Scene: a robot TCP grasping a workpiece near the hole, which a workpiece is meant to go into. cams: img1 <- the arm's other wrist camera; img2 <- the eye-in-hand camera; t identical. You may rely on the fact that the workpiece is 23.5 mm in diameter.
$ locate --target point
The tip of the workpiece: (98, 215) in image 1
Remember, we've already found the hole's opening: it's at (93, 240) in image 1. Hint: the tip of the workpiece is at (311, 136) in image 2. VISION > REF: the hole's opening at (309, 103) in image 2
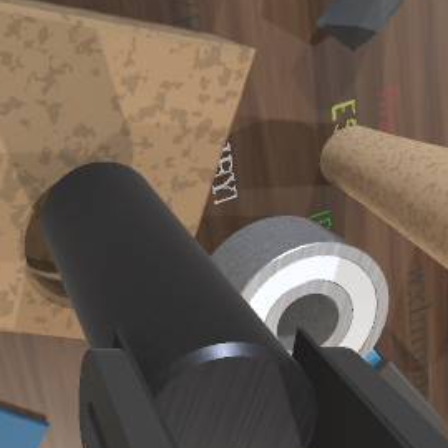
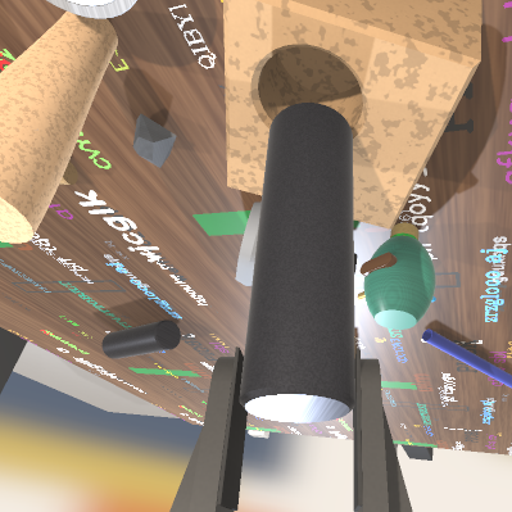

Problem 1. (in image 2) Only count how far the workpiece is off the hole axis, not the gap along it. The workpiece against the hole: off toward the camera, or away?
away
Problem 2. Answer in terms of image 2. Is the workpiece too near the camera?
No
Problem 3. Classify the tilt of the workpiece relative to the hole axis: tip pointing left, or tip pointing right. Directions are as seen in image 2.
Left
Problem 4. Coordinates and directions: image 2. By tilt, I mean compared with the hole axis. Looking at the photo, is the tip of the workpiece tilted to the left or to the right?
To the left.
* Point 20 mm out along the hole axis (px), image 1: (128, 278)
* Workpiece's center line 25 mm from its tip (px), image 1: (126, 263)
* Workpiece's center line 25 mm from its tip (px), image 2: (307, 205)
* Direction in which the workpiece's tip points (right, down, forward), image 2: [0.01, -0.89, 0.46]
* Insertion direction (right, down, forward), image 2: [0.15, -0.88, 0.45]
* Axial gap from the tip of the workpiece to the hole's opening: 0.0042 m
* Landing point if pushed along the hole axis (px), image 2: (313, 126)
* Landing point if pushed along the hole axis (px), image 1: (90, 208)
